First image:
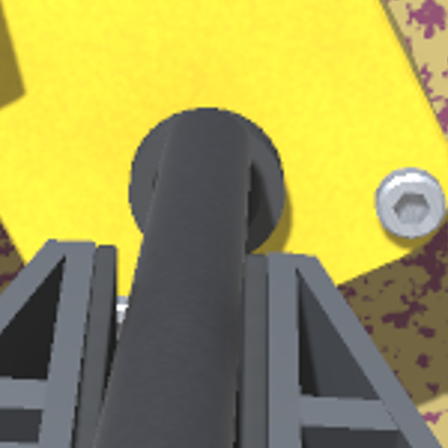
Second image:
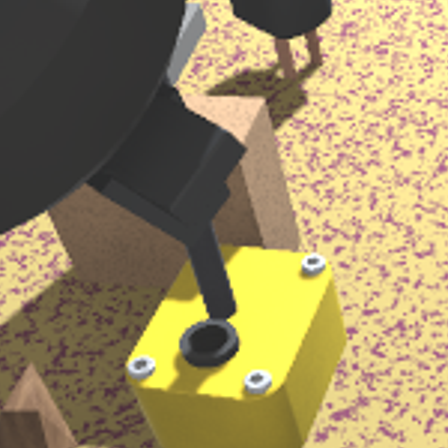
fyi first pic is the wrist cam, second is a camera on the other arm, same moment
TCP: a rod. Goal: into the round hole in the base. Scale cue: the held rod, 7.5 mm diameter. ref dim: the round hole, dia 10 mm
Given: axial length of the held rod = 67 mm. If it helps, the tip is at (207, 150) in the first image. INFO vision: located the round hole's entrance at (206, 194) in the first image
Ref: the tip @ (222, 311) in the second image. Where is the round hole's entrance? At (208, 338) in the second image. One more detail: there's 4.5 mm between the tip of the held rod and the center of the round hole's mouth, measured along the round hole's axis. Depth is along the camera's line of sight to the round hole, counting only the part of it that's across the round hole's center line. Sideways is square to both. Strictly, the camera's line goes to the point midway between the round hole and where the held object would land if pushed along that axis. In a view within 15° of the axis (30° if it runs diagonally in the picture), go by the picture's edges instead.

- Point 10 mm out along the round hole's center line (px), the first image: (205, 247)
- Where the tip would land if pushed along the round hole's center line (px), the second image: (227, 324)
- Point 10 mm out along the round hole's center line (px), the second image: (196, 308)
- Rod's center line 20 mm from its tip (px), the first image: (192, 250)

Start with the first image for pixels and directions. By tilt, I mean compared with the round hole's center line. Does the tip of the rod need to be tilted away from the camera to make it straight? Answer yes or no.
no

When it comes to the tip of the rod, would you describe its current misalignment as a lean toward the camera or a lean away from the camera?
Away
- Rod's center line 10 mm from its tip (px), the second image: (212, 278)
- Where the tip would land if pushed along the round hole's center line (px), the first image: (208, 129)

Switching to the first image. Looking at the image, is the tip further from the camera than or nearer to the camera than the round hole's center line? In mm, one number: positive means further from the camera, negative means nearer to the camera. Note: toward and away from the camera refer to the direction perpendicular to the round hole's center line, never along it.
-6.3

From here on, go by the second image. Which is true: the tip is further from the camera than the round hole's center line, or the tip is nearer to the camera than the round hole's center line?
Further
